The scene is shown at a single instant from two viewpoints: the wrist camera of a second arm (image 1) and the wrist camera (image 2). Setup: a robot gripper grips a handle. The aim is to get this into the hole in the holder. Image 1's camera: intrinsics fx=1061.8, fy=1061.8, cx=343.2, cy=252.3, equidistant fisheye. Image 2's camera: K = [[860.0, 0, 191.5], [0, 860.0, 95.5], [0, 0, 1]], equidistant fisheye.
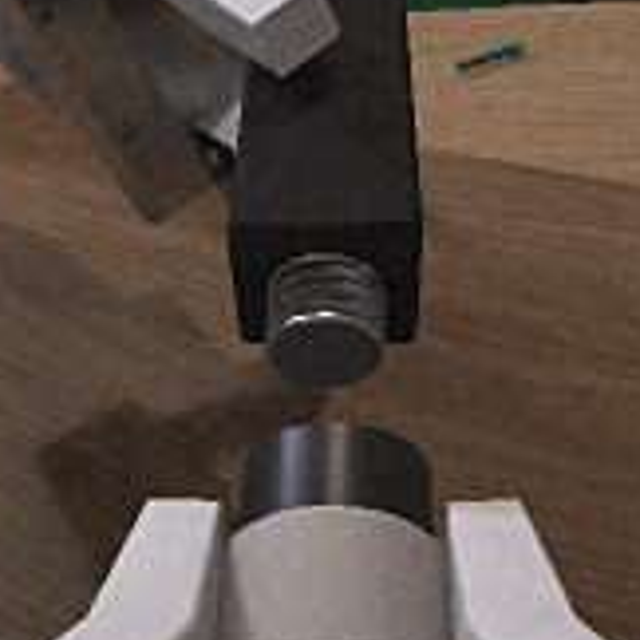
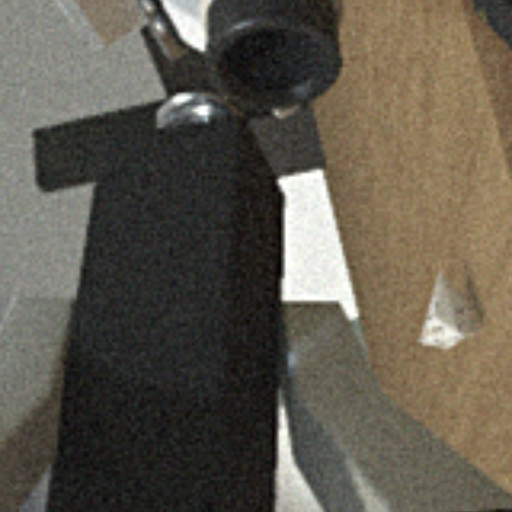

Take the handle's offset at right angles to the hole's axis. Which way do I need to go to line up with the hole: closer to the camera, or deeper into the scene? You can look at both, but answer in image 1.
Deeper into the scene.
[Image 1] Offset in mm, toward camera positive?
13.4 mm
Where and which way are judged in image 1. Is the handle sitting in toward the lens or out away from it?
in
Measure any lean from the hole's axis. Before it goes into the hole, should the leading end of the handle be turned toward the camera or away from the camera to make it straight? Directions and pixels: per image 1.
toward
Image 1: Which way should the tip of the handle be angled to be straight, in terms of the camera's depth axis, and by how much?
Toward the camera, 2°
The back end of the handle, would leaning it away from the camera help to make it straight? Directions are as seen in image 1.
Yes
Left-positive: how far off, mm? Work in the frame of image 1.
2.1 mm
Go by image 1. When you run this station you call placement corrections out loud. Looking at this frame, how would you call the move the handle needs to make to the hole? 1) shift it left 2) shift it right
2
